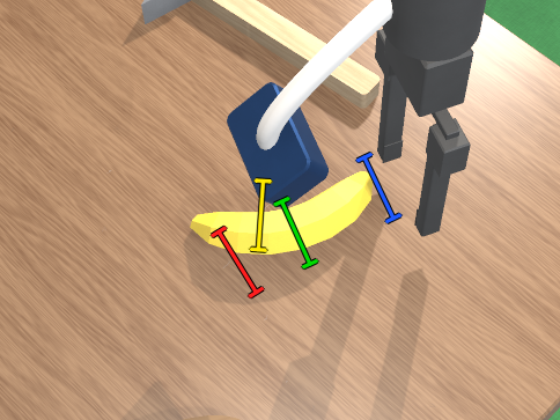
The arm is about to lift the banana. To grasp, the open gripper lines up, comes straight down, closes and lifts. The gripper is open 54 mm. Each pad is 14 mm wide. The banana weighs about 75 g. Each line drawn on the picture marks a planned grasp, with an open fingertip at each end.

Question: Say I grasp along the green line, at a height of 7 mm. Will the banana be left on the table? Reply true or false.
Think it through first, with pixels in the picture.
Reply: Open fingertips: [281, 201] and [310, 263]
Way in: clear.
The fingers overlap it by 22 mm from their tips.
Width at the pads: 34 mm
Once gripped, the pads press on it about 5° from head-on.
Weight: about 75 g
Center of mass: [291, 220], 7 mm horizontally from the middle of where it's gripped
The pads can hold that.
Answer: false
